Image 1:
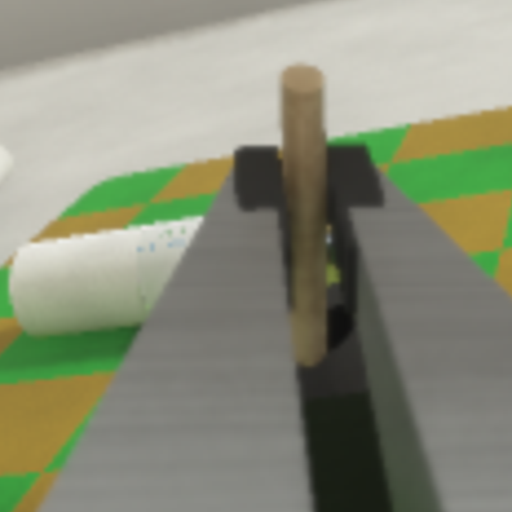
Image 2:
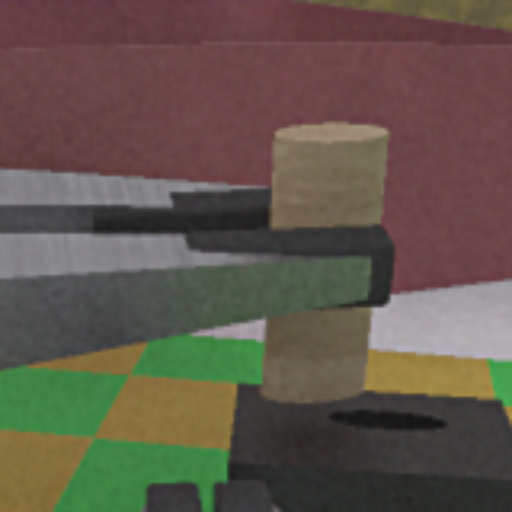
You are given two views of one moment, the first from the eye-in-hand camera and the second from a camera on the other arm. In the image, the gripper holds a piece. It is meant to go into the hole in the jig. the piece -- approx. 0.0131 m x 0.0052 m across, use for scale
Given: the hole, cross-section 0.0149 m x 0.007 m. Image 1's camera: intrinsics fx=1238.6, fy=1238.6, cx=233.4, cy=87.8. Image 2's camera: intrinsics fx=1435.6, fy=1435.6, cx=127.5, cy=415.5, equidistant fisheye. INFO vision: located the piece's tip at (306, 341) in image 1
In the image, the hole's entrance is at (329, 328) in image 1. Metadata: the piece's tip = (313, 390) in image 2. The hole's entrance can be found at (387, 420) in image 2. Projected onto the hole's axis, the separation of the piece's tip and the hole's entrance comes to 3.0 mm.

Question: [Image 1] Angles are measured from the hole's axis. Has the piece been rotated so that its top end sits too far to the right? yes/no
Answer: yes

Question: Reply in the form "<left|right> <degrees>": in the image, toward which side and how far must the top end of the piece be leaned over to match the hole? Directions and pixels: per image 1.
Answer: left 13

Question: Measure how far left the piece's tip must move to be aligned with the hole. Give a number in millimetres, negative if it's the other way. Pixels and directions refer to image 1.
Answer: -3.3

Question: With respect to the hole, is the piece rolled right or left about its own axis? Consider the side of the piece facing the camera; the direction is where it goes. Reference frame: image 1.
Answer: right

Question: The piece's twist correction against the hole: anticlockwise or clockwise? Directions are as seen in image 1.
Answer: The twist correction is clockwise.

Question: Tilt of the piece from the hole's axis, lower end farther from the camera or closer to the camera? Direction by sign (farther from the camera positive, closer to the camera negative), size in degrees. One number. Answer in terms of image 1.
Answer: 4

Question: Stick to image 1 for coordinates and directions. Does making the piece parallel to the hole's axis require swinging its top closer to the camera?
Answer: no

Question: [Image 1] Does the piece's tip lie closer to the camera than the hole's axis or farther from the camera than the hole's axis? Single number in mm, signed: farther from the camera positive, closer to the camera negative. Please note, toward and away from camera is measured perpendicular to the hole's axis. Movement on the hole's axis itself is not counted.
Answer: -8.9
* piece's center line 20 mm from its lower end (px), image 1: (304, 190)
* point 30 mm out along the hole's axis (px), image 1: (272, 116)
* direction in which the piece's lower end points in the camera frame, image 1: [0.03, 0.97, 0.26]
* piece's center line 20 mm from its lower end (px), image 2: (324, 244)
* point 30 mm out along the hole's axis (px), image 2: (407, 179)
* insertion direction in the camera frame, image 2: [-0.03, 0.94, 0.34]
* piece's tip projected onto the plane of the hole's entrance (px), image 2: (311, 413)
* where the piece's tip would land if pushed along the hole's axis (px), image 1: (311, 362)

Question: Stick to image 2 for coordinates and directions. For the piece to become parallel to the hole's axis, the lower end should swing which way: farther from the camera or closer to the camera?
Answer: closer

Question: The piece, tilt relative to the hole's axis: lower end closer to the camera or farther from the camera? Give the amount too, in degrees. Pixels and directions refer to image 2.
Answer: 14° farther
